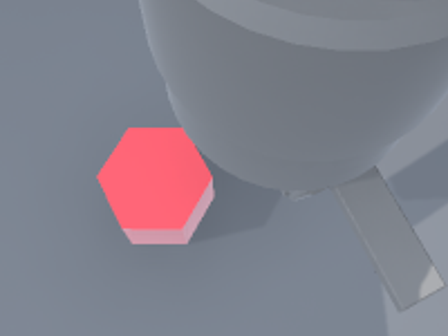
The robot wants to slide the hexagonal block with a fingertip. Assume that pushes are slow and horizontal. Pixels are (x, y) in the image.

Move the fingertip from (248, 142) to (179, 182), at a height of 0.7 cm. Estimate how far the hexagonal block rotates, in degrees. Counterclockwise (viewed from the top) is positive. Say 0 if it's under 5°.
0
